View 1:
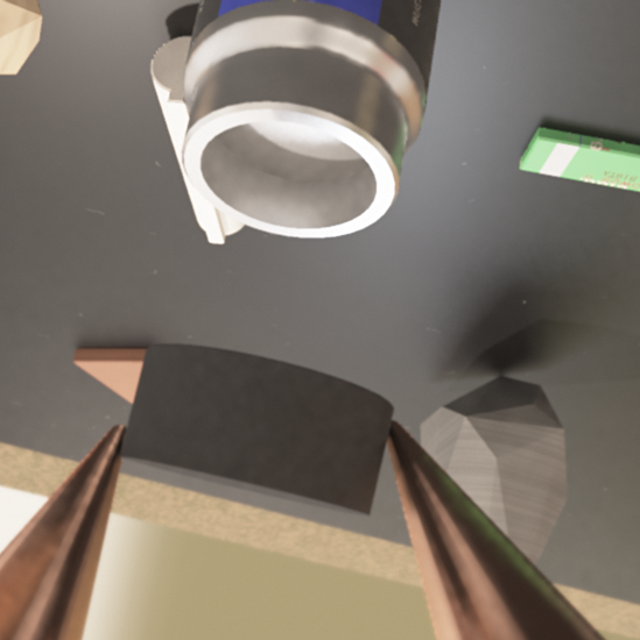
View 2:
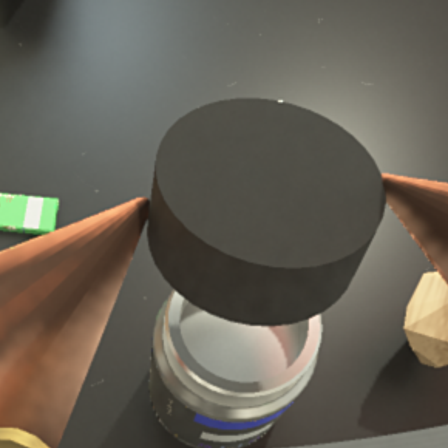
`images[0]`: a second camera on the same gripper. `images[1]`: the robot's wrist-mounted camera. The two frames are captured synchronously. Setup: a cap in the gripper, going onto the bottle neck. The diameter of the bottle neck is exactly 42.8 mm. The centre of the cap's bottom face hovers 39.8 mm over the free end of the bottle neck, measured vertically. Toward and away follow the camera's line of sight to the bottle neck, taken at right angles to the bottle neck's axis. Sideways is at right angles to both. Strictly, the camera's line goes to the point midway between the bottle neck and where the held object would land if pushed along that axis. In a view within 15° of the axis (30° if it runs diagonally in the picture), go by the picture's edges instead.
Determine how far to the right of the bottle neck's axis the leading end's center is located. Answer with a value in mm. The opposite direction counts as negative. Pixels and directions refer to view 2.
-5.0
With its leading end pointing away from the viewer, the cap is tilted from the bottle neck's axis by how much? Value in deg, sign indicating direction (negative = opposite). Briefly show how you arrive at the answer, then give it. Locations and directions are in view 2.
If it were straight, the cap would be seen about 29° from end-on
It's seen about 41° from end-on
Its back end leans 41 - 29 = 12° away from the viewer, so its leading end points toward the viewer
Answer: -12
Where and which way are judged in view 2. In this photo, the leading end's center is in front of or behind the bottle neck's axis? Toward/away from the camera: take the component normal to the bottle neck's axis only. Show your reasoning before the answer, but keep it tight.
View 2: leading end at (254, 236), bottle neck at (244, 320)
View 1: leading end at (269, 381), bottle neck at (288, 180)
Let g be the gap along the axis, d the offset away from view 2's camera, and s the offset to the right in view 2
s ≈ -5.0 mm
In view 2 it looks 18.2 mm out along the axis: 0.38 g + 0.92 d + 0.03 s = 18.2
In view 1 it looks 36.0 mm out along the axis: 0.84 g + 0.52 d - 0.17 s = 36.0
Solving: g = 39.6 mm, d = 3.6 mm
Answer: Behind
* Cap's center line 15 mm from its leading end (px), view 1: (251, 458)
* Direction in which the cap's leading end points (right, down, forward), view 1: [0.23, -0.97, 0.06]
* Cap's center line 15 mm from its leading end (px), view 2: (268, 191)
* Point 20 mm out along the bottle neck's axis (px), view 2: (256, 292)
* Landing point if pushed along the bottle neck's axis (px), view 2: (231, 303)
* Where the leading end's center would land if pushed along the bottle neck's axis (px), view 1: (303, 197)
